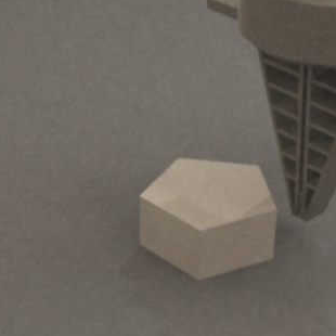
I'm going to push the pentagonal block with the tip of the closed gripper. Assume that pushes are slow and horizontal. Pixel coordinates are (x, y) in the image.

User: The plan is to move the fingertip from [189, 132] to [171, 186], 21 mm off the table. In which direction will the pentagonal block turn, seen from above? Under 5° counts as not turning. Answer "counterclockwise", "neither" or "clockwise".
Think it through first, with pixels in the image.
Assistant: In the image, it goes mostly down.
The center of mass is at [209, 215]. Projected to the push's height, it's at [210, 204].
The push's line passes left of the center of mass.
Pushing down, left of the center of mass, turns it counterclockwise.
Answer: counterclockwise
